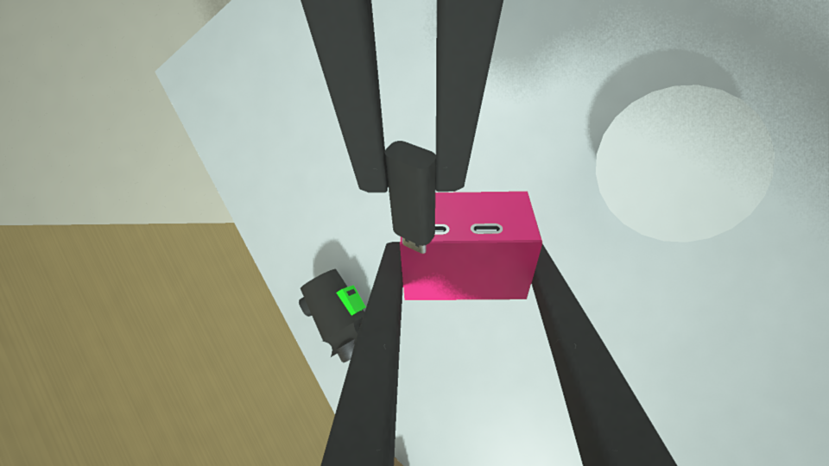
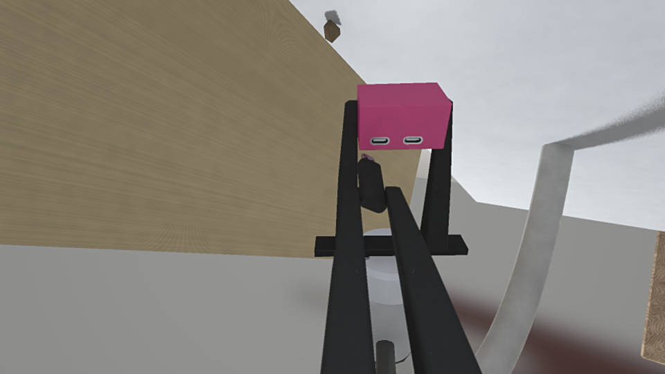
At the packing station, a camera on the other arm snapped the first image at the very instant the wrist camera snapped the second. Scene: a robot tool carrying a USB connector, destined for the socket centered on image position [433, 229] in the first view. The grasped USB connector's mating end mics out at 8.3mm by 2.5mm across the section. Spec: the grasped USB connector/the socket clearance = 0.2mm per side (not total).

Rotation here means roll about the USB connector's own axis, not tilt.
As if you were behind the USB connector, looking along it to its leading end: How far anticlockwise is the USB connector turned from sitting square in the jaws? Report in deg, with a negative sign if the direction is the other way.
-31

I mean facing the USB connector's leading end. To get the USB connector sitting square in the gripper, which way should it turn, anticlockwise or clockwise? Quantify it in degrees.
clockwise, 31°

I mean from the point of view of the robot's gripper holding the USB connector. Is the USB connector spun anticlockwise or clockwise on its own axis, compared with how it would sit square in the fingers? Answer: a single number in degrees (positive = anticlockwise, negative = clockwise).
-31
